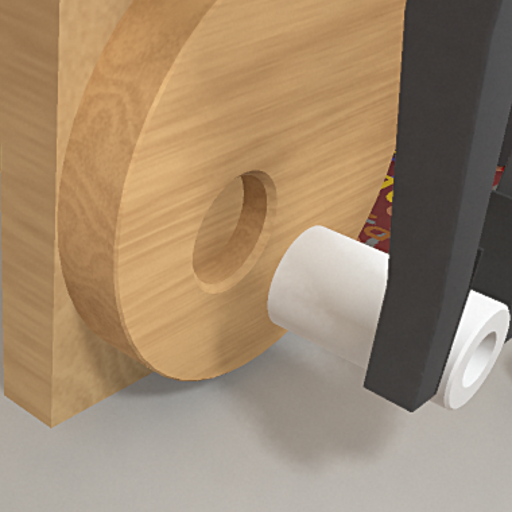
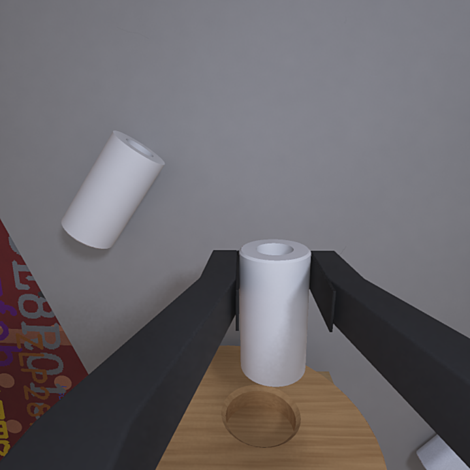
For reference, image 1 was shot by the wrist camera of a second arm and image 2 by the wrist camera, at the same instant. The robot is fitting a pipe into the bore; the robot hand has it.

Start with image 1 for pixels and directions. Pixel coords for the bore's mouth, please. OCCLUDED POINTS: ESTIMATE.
(235, 233)
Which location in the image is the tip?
(299, 276)
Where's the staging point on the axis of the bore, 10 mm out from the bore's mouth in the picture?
(264, 247)
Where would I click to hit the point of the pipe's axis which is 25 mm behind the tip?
(382, 314)
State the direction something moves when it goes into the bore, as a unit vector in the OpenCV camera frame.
[-0.70, -0.50, 0.51]
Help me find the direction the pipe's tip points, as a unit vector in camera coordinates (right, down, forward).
[-0.73, -0.48, 0.49]
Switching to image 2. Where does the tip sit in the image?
(272, 363)
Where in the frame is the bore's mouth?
(260, 412)
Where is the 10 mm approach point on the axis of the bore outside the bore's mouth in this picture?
(261, 394)
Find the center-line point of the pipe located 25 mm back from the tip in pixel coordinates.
(273, 311)
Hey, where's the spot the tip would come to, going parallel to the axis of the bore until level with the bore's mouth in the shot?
(269, 412)
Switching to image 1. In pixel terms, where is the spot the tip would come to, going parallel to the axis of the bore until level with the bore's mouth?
(226, 239)
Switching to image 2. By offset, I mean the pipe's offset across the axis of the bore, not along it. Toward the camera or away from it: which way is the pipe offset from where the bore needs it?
Away
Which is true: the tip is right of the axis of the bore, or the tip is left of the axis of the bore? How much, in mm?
4.0 mm right
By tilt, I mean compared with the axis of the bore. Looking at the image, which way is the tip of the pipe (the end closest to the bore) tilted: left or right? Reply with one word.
right
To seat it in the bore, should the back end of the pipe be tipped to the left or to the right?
right
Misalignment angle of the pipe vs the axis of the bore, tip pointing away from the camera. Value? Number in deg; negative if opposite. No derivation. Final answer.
1
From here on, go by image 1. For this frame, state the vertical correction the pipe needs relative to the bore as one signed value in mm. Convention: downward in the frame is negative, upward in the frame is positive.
+2.5 mm
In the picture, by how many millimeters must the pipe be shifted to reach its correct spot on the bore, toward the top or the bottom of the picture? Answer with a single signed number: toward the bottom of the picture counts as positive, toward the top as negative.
-2.5 mm
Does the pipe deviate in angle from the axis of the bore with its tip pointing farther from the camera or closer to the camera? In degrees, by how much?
2 deg closer
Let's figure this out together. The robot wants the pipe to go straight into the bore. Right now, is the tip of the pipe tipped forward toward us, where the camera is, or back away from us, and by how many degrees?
Forward toward us, 2 degrees.
